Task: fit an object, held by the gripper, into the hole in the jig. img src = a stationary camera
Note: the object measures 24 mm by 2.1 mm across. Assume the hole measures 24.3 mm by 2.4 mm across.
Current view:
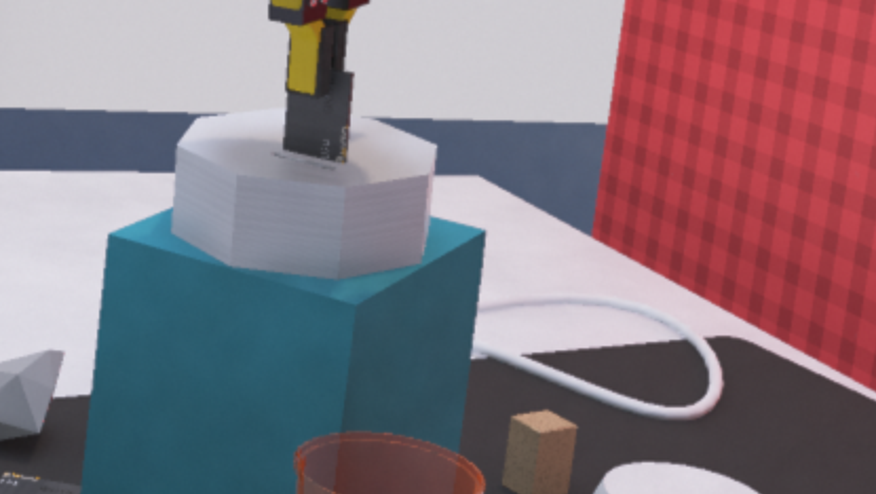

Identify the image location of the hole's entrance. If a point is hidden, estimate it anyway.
[303, 160]
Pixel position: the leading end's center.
[314, 156]
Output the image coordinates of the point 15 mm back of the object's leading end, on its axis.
[317, 114]
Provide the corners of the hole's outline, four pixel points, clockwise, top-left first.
[271, 154], [274, 152], [335, 167], [332, 169]
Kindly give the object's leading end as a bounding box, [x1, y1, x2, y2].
[282, 148, 346, 164]
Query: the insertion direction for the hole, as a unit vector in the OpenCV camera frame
[-0.08, 0.98, 0.20]
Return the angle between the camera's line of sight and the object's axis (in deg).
73
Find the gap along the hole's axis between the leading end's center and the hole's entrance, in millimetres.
2
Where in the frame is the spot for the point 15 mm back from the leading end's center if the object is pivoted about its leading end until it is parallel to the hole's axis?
[317, 114]
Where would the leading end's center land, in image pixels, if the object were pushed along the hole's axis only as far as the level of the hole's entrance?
[313, 161]
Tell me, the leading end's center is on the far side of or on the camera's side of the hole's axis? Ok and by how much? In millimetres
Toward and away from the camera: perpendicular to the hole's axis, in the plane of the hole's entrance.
Can't tell exactly from this view: probably between 8 mm to the camera's side and 3 mm to the far side. I'd look again from closer, or from another side.
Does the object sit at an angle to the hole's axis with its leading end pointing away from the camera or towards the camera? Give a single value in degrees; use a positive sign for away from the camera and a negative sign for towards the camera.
0
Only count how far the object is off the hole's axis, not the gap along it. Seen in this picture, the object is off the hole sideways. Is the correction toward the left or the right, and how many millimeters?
Toward the left, 4 mm
